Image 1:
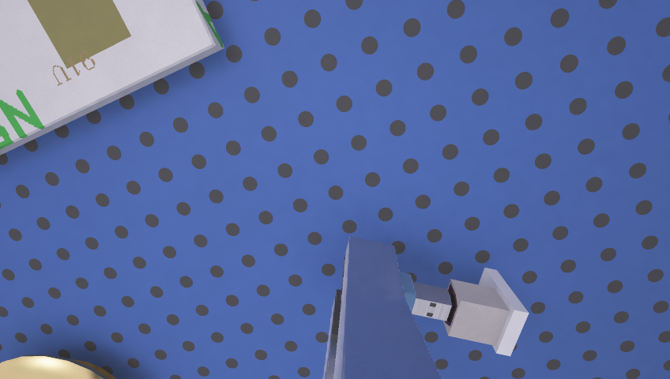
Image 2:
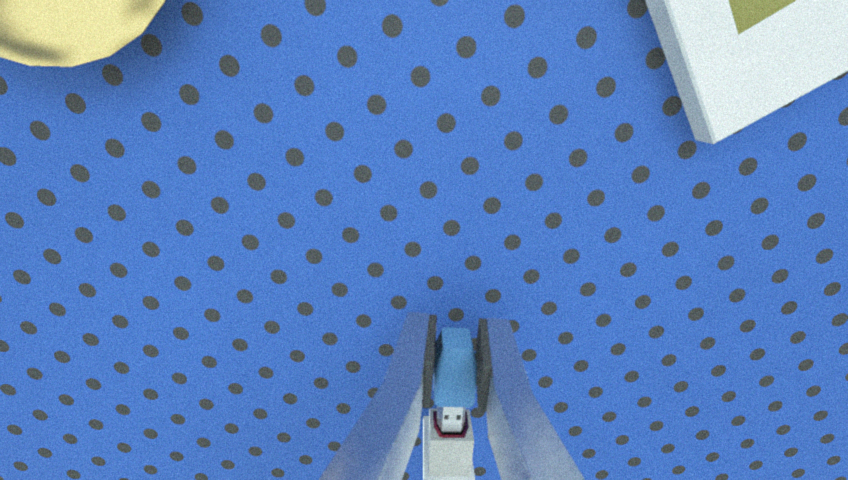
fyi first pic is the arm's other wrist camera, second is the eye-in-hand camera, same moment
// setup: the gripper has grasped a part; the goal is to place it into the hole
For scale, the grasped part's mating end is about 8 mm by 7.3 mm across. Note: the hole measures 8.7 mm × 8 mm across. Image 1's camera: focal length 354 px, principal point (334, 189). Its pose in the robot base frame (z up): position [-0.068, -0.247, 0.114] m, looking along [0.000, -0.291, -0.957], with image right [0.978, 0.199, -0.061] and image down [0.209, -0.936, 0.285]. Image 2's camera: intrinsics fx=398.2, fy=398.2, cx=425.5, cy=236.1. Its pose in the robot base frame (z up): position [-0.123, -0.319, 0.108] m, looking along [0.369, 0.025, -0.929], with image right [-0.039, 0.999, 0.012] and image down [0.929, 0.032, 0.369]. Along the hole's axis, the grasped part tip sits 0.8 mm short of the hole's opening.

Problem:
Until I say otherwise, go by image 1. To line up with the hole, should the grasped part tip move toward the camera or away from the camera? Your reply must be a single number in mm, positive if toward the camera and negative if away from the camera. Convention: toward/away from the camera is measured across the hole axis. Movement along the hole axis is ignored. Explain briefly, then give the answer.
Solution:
Image 1: tip at (446, 306), hole at (449, 306)
Image 2: tip at (450, 422), hole at (450, 424)
Let g be the gap along the axis, d the offset away from image 1's camera, and s the offset downward in image 1
s ≈ 0.1 mm
In image 1 it looks 0.8 mm out along the axis: 0.94 g + 0.35 d = 0.8
In image 2 it looks -0.2 mm across the axis (right is positive): -0.63 d - 0.78 s = -0.2
Solving: g = 0.8 mm, d = 0.2 mm
Answer: 0.2
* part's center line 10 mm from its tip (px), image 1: (415, 299)
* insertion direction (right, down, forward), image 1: [0.98, 0.21, 0.00]
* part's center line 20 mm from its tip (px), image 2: (454, 368)
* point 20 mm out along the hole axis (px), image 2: (455, 371)
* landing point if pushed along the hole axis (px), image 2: (450, 424)
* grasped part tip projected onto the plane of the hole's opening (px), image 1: (449, 306)
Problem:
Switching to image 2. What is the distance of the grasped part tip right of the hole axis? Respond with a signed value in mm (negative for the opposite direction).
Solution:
-0.2
